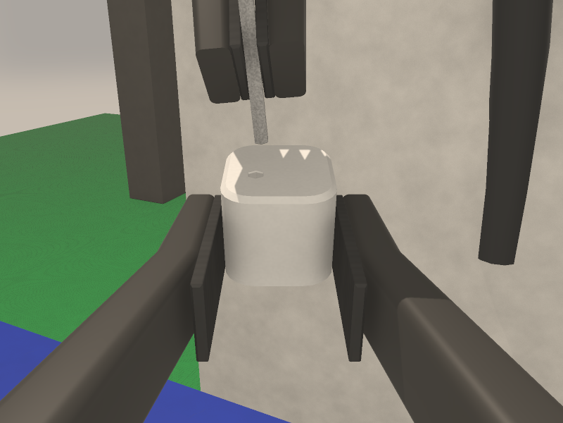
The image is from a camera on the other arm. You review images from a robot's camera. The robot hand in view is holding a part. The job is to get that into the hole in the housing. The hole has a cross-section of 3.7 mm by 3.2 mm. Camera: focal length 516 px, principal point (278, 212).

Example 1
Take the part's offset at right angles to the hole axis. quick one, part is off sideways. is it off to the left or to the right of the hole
to the right
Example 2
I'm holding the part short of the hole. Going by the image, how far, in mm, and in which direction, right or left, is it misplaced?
2 mm, right
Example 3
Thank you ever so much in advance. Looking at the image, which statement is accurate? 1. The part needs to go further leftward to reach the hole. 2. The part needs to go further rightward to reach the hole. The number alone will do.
1
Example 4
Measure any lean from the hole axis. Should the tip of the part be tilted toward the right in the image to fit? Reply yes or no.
no
